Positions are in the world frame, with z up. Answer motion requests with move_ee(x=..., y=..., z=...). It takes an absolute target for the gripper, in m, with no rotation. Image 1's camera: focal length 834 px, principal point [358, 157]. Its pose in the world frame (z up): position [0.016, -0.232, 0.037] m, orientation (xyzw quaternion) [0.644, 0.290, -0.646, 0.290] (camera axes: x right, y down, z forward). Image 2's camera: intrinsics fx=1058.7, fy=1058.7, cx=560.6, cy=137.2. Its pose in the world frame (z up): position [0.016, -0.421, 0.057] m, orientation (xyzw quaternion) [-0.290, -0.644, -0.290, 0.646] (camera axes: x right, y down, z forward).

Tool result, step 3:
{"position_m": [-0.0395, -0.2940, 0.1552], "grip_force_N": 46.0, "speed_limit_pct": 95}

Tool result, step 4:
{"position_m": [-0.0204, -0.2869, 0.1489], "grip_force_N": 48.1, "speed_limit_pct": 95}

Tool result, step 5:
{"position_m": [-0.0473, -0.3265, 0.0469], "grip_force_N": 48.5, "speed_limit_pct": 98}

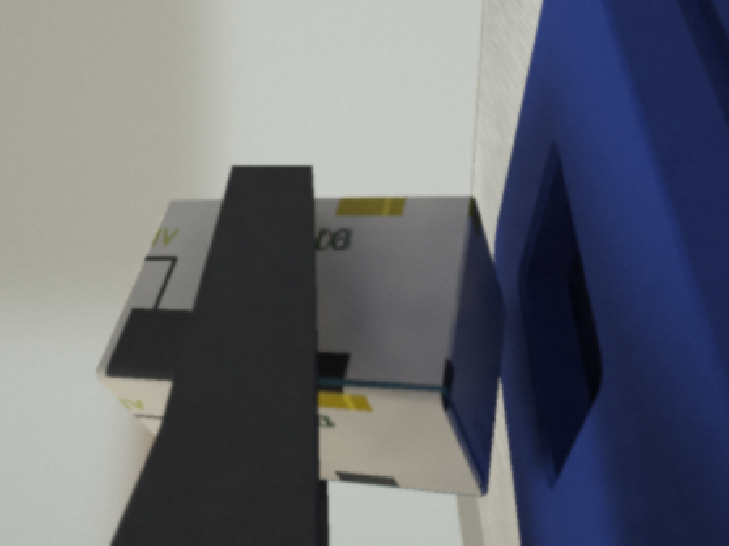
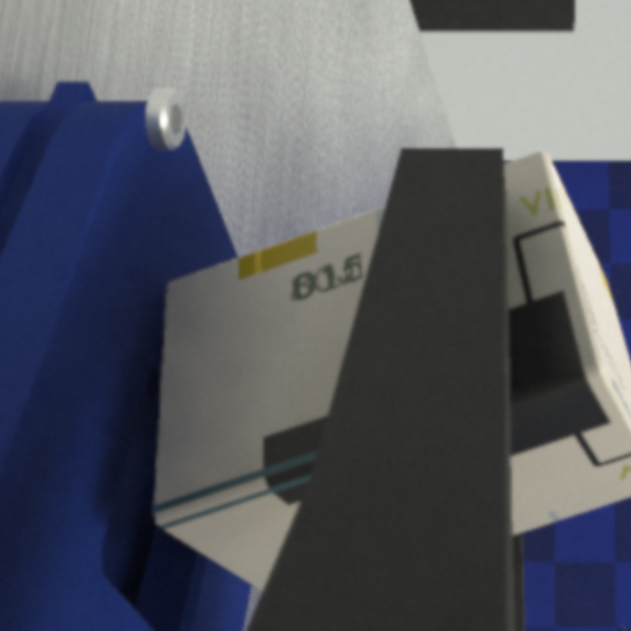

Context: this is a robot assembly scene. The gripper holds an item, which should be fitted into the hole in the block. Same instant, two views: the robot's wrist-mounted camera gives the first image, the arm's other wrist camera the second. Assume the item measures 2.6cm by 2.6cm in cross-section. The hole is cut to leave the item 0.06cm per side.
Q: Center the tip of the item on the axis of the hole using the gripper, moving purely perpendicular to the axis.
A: move_ee(x=-0.0471, y=-0.3192, z=0.0469)

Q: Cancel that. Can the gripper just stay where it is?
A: move_ee(x=-0.0473, y=-0.3265, z=0.0469)

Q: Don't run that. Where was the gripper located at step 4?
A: [-0.0204, -0.2869, 0.1489]

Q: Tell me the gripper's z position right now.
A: 0.0469 m
